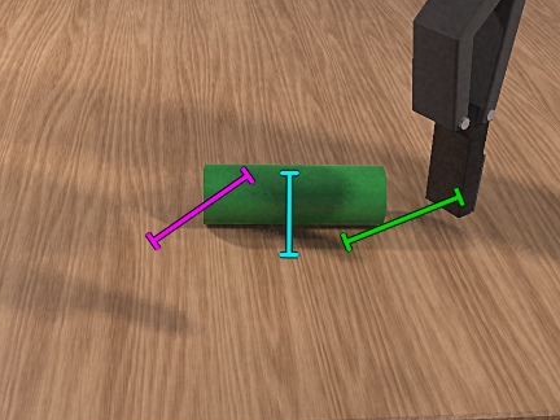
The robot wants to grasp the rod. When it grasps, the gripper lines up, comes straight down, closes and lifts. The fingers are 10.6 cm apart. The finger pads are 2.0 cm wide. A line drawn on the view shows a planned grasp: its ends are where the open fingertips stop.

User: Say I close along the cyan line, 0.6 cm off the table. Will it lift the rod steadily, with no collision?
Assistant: Yes.
